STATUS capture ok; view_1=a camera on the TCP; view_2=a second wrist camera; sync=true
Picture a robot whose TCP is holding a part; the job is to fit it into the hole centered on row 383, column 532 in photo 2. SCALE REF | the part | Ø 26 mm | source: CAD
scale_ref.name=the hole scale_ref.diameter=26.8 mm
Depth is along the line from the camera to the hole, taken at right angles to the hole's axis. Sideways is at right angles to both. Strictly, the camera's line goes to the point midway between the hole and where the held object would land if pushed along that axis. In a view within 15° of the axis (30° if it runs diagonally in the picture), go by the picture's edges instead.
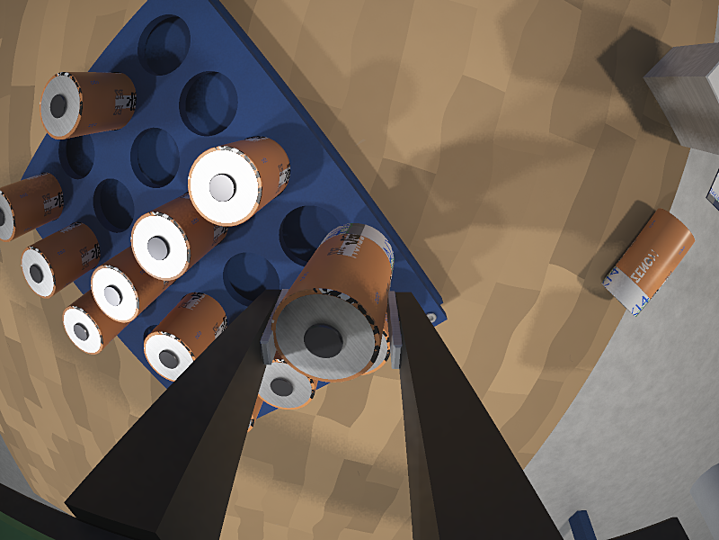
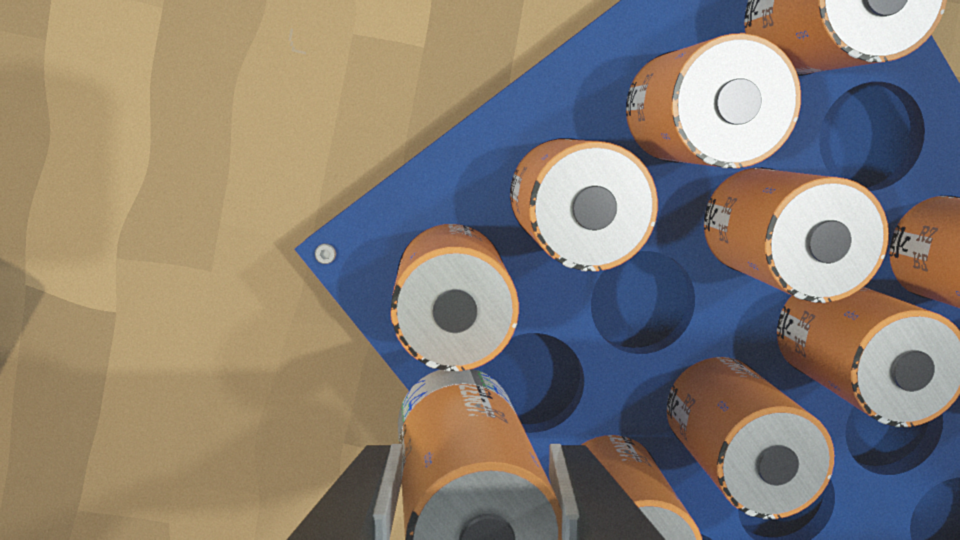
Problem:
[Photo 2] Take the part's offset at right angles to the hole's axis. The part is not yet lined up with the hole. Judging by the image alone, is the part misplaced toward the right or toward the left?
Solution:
Toward the left
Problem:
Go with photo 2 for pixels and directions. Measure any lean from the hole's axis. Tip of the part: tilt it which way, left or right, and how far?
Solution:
4° to the right
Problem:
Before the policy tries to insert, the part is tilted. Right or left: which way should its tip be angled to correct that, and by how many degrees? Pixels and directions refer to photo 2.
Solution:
Right, 4 degrees
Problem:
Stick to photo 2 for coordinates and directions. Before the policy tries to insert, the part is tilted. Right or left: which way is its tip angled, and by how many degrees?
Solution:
Left, 4 degrees
